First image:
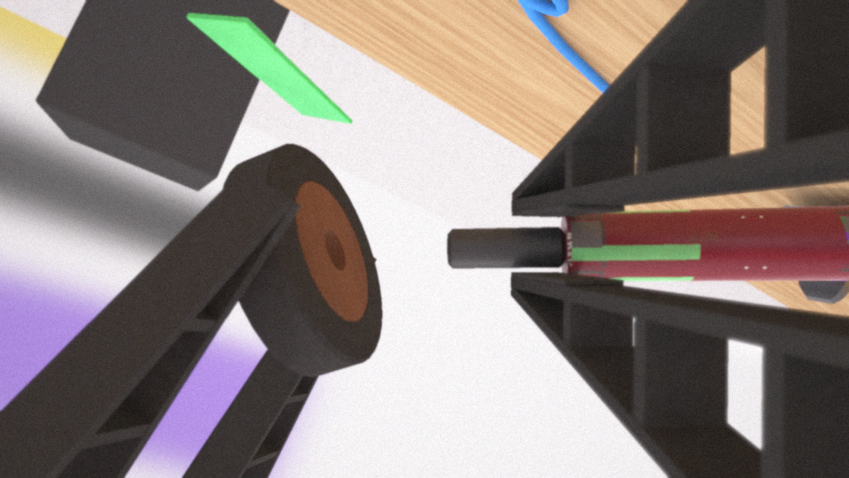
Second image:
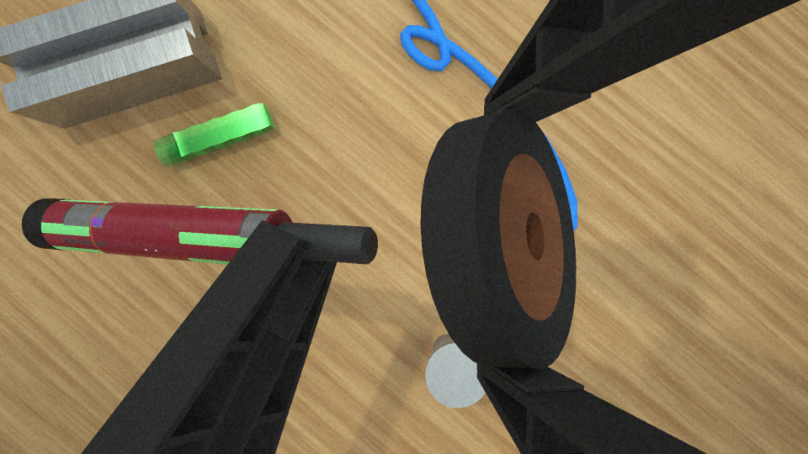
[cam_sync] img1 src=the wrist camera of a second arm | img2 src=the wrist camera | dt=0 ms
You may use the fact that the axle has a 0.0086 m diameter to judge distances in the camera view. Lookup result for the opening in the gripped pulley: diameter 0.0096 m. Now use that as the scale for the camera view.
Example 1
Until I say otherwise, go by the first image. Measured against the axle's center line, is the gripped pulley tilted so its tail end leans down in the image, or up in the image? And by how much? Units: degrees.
Down, 17°
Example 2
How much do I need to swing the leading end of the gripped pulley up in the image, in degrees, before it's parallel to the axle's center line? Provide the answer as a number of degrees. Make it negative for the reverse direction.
-17
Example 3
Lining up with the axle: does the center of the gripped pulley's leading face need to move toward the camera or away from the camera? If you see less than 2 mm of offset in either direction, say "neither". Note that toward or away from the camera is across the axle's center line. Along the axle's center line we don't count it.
Toward
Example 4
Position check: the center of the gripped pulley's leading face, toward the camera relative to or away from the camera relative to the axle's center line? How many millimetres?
Away, 3 mm
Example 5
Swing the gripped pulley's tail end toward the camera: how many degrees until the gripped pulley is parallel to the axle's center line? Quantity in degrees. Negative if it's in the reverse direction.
6
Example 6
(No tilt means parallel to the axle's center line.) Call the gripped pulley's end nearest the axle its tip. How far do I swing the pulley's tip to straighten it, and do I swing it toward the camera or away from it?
6°, away from the camera
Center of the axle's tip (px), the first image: (448, 248)
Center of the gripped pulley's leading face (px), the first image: (335, 250)
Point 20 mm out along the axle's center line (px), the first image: (356, 250)
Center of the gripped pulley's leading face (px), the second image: (485, 241)
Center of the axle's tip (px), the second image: (372, 245)
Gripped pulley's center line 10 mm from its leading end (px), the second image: (530, 236)
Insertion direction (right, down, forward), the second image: [-0.94, -0.05, 0.33]
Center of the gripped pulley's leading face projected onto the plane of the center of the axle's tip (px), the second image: (373, 234)
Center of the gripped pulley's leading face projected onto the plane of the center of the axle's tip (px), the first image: (449, 248)
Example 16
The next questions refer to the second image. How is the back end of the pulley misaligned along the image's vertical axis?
Tilted up
